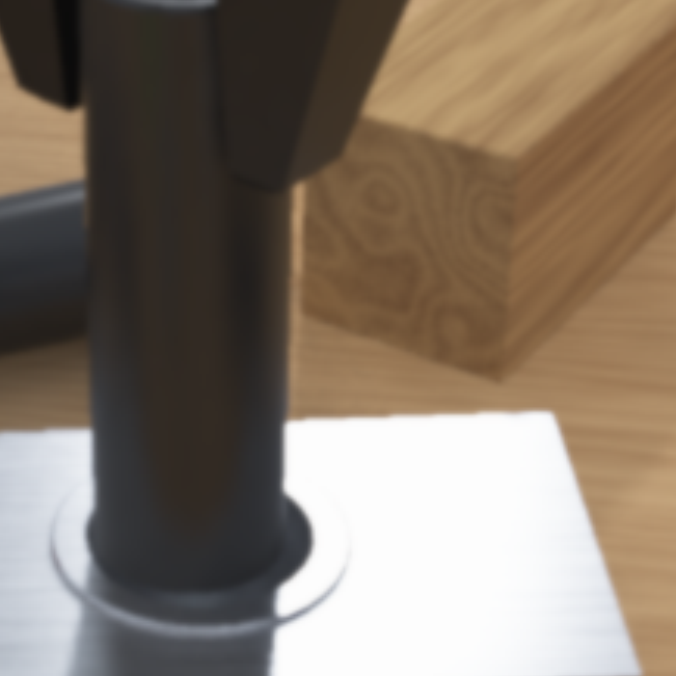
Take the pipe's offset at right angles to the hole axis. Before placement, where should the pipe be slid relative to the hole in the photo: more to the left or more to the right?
It should be slid more to the right.
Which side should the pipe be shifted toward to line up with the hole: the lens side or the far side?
the far side
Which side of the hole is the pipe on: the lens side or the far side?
the lens side
